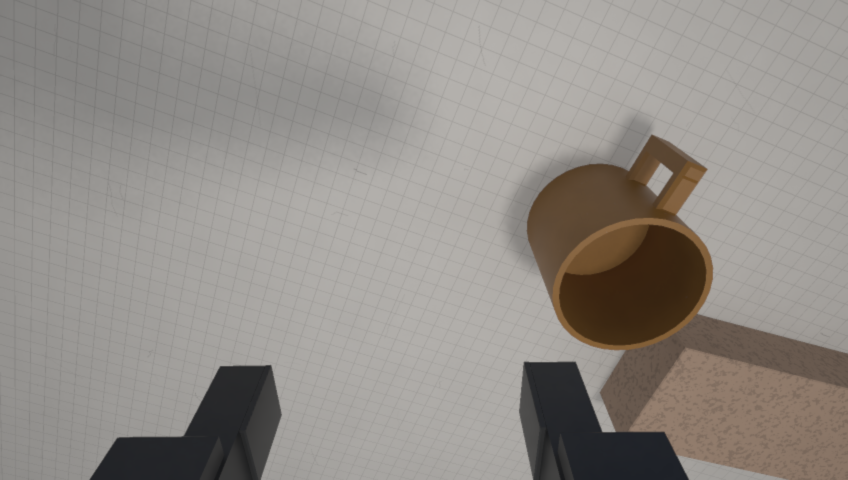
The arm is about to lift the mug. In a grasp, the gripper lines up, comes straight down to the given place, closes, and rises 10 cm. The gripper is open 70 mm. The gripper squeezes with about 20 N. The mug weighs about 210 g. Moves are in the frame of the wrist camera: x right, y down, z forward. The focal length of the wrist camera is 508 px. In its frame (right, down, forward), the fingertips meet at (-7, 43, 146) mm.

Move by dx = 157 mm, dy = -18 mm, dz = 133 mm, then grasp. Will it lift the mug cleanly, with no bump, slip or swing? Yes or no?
Yes

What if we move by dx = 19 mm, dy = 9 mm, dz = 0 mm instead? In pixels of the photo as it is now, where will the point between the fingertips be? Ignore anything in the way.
(464, 420)

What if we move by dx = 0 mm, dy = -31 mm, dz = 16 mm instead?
(401, 277)

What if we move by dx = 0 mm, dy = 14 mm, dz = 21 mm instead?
(401, 411)

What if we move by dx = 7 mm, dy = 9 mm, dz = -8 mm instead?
(421, 431)
